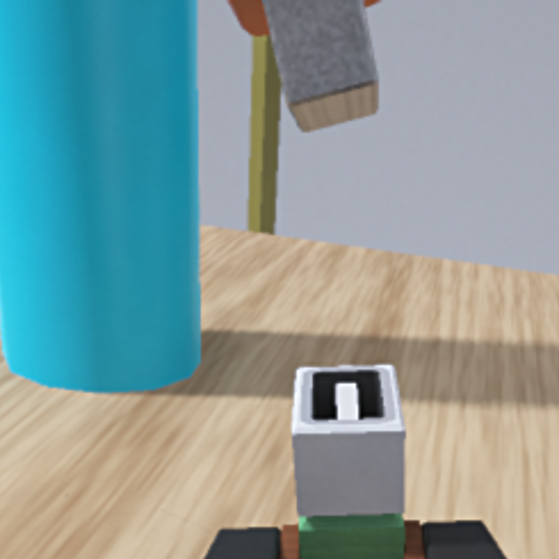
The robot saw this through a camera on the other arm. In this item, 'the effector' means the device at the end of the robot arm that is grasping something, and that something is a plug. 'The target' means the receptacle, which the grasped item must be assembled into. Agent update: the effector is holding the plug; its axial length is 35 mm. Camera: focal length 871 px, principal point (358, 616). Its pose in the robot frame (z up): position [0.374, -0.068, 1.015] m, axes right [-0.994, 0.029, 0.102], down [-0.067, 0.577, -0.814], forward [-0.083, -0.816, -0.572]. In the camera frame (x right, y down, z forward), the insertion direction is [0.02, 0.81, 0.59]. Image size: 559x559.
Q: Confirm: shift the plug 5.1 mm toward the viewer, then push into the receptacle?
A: Not yet. That move goes the wrong way. Tilt the plug's rear end 12° to the right and 15° toward the viewer, pivoting on its tip. Move the plug 5.1 mm away from the viewer. Then slide it straight in.
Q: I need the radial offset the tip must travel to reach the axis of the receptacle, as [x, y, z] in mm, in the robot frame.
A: [-0.1, -5.1, 0.1]
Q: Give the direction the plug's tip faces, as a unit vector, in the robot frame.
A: [-0.31, 0.25, -0.92]
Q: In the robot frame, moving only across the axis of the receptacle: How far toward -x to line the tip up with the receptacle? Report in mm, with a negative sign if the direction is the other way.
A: 0.1
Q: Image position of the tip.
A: (336, 110)
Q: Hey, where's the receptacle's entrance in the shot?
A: (346, 394)
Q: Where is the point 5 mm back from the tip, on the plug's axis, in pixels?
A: (320, 32)
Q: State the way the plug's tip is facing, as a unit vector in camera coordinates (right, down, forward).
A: [0.23, 0.91, 0.35]
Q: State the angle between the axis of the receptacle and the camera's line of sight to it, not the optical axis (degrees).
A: 68
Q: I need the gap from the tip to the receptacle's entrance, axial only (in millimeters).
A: 23.6
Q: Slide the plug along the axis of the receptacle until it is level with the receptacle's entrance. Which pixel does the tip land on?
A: (346, 416)
